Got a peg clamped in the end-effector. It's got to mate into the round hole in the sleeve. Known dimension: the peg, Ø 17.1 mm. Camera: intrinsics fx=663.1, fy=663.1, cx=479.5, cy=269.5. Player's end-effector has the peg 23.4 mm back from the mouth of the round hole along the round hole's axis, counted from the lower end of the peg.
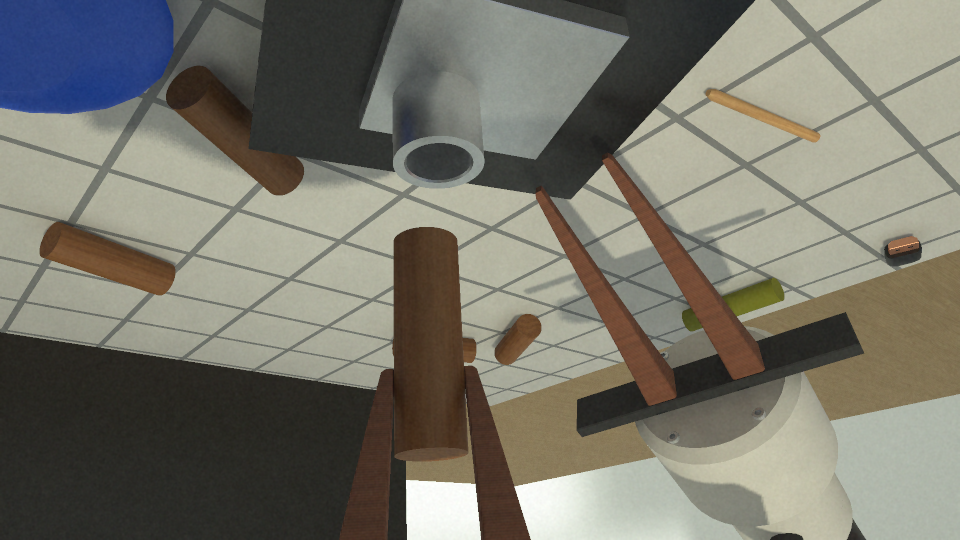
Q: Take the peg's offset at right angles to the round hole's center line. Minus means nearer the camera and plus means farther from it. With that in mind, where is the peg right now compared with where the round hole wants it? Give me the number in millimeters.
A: +2.5 mm
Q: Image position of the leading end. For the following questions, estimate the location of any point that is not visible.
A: [425, 242]
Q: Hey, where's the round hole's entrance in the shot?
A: [438, 163]
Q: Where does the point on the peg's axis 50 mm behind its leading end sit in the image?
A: [430, 430]
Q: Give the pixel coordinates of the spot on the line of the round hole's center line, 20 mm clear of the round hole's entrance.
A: [441, 226]
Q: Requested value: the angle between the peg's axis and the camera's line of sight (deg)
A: 62.0°
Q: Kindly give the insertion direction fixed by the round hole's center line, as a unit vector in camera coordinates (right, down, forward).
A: [-0.06, -0.90, 0.43]
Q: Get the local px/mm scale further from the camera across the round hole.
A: 2.1
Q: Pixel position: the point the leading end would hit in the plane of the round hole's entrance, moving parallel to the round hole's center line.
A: [423, 169]
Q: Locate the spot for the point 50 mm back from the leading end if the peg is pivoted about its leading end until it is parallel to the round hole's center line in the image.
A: [431, 430]
